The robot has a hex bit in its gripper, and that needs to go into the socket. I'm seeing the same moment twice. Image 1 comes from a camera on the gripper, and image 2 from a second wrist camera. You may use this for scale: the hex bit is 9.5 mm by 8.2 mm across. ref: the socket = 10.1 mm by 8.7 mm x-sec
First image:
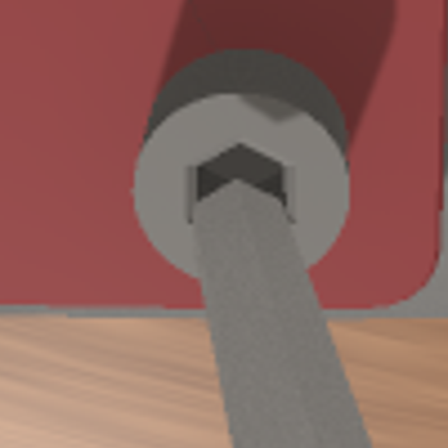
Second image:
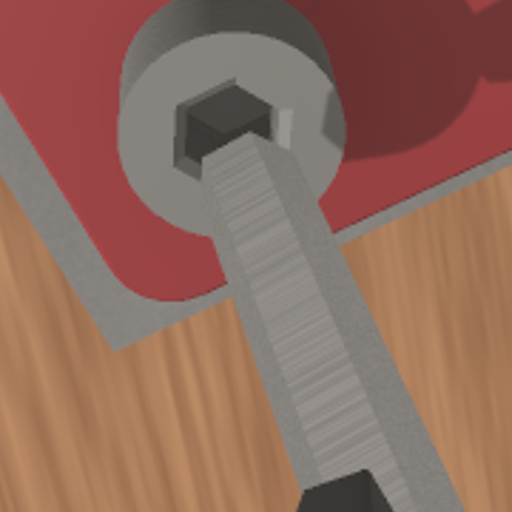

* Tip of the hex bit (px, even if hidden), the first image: [236, 224]
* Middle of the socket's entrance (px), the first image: [241, 193]
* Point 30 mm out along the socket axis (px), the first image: [225, 351]
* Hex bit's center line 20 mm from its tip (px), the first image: [260, 309]
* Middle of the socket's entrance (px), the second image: [232, 137]
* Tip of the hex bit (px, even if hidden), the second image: [245, 175]
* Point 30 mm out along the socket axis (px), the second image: [250, 309]
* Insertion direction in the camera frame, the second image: [-0.10, -0.35, 0.93]
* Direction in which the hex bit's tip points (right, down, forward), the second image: [-0.26, -0.41, 0.87]
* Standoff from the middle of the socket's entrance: 8.5 mm
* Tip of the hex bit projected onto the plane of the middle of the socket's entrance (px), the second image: [240, 133]
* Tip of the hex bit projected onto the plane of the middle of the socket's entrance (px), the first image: [240, 185]
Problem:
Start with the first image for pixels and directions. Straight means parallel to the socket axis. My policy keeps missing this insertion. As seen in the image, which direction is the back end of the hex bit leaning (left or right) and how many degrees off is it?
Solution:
Right, 7 degrees
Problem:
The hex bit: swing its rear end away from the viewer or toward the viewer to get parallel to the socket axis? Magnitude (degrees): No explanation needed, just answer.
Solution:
Away, 7°
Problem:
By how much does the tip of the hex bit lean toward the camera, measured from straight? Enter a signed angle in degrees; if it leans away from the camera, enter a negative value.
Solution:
-7°
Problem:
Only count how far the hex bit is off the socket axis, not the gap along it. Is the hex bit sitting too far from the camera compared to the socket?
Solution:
No
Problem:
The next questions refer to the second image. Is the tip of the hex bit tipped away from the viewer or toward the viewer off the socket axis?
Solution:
Toward
